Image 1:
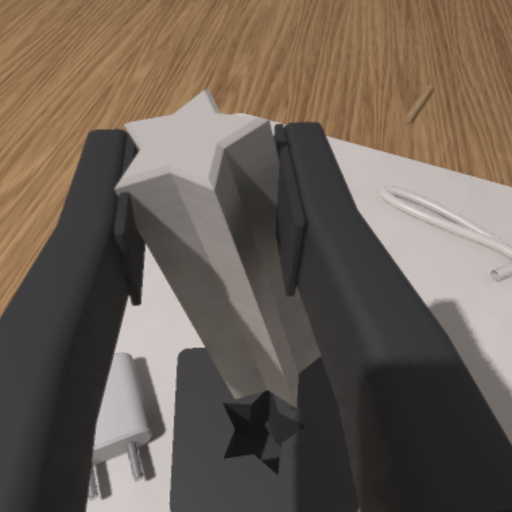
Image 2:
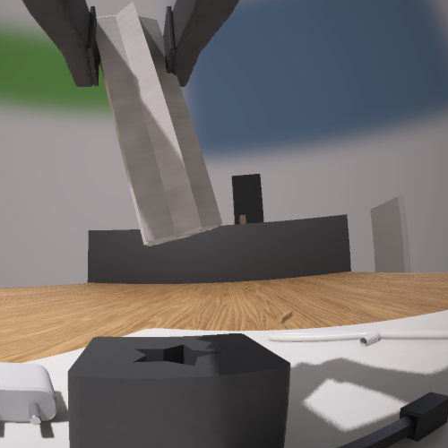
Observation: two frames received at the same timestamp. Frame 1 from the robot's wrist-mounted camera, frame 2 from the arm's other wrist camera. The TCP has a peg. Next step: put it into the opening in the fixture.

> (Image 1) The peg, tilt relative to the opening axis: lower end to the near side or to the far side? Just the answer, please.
Far side

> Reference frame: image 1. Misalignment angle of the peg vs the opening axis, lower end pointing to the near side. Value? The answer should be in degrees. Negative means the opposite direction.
-3.2

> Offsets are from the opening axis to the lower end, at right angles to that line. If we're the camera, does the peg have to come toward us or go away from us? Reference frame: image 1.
toward us

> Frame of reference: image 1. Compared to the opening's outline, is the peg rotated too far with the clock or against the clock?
against

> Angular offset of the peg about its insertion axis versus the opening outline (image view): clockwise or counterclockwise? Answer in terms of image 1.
counterclockwise

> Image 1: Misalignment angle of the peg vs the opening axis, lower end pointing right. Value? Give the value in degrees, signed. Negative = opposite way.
13.2

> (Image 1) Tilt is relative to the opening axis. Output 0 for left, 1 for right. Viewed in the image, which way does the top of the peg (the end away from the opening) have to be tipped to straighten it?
1
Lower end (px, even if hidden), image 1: (274, 363)
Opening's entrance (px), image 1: (259, 428)
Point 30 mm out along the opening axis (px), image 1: (263, 395)
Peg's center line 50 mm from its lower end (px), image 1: (241, 281)
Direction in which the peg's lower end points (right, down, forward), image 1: [0.22, 0.69, 0.69]
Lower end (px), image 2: (181, 237)
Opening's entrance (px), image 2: (173, 354)
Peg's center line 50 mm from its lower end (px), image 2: (149, 120)
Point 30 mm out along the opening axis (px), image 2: (173, 277)
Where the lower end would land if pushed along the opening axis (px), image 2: (181, 351)
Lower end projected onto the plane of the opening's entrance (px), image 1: (267, 418)

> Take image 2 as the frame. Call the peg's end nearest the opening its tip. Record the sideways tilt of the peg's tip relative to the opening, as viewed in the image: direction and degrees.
Right, 13.4°

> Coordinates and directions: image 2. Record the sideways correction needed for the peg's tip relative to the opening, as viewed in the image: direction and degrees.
Left, 13.4°
